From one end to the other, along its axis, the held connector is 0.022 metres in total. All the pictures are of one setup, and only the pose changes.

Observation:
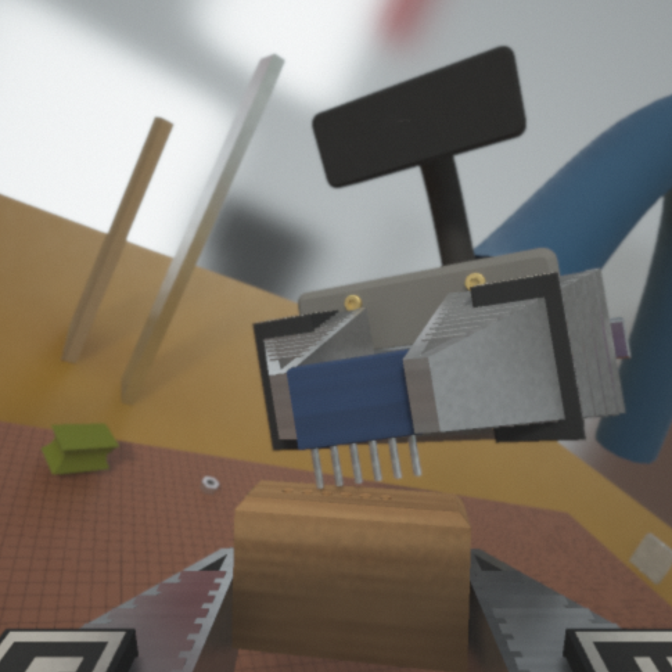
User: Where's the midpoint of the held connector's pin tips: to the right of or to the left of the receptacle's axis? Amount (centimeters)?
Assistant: 0.57 cm right
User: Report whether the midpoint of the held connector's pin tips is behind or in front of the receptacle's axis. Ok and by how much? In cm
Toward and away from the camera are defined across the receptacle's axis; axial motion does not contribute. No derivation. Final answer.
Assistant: 0.04 cm in front
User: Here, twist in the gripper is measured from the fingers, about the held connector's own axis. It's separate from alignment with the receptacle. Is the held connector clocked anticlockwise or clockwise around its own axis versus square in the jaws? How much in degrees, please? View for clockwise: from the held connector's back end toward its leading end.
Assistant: 18.5 degrees anticlockwise
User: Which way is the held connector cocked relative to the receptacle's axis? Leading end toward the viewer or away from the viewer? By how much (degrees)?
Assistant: 0.6 degrees toward
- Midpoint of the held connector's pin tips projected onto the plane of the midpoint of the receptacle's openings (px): (368, 495)
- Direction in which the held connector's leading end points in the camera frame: [0.16, 0.99, -0.01]
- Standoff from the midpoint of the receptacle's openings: 0.27 cm

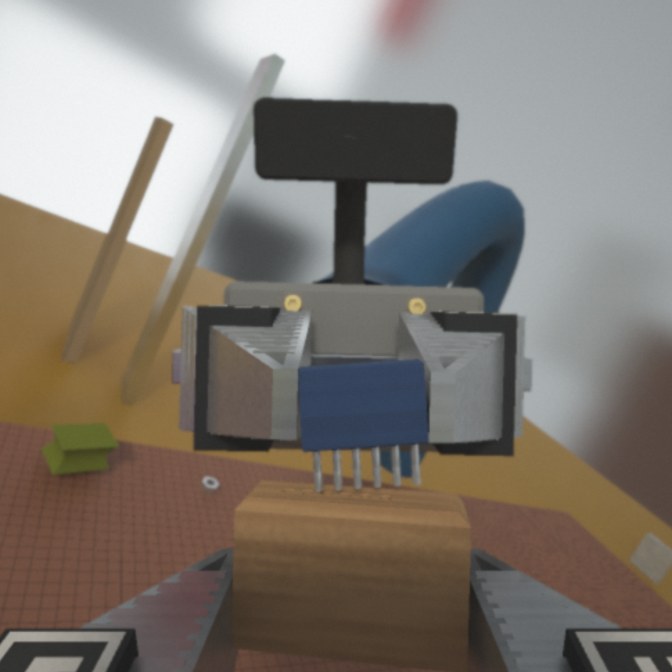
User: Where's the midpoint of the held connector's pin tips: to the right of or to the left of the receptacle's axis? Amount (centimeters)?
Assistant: 0.56 cm right
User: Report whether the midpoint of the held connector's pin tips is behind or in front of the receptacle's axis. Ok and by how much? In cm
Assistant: 0.01 cm in front
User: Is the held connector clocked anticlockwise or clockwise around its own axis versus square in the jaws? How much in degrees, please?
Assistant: 0.0 degrees
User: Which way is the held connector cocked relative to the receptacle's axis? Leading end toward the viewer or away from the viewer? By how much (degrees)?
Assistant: 0.3 degrees toward
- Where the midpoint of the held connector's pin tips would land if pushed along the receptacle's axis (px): (367, 495)
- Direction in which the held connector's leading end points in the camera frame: [0.06, 1.00, -0.01]
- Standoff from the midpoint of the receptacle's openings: 0.15 cm
